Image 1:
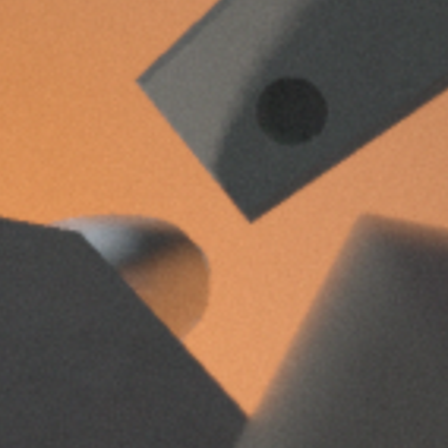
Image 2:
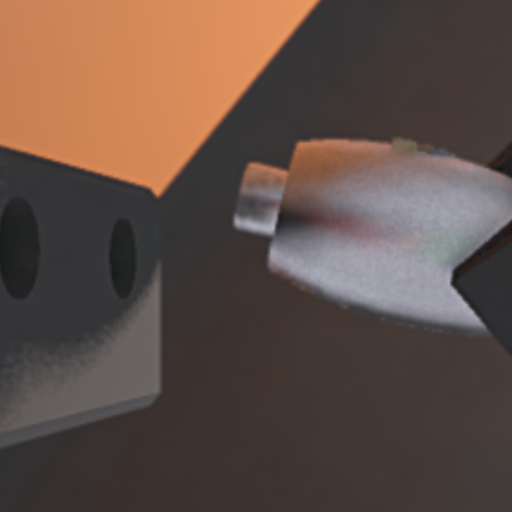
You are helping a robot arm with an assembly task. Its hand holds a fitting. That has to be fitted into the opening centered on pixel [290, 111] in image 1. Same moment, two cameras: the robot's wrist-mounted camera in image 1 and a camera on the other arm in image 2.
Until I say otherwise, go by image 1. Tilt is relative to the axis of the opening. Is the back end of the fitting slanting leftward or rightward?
It slants leftward.

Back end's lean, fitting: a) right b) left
b

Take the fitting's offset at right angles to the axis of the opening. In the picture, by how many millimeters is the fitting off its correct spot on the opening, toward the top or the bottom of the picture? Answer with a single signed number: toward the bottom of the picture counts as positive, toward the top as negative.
+20.9 mm

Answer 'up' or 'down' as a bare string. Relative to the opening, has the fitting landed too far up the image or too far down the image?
down

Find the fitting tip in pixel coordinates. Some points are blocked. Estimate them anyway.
[186, 267]

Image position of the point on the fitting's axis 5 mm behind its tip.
[161, 276]

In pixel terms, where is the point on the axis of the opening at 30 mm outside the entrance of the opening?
[185, 183]

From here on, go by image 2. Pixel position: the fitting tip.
[242, 195]

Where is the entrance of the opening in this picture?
[123, 258]

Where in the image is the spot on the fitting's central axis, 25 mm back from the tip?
[443, 244]

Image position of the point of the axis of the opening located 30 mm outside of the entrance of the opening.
[408, 257]

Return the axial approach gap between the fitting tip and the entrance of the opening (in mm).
7.9 mm

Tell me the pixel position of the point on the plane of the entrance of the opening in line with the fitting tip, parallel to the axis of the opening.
[178, 196]

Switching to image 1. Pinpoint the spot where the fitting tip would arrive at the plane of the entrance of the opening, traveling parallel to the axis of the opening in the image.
[211, 247]

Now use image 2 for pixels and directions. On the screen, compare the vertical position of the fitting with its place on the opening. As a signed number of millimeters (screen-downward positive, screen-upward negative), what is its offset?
-6.9 mm

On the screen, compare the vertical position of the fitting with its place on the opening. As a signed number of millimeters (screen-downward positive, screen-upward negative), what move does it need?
+6.9 mm
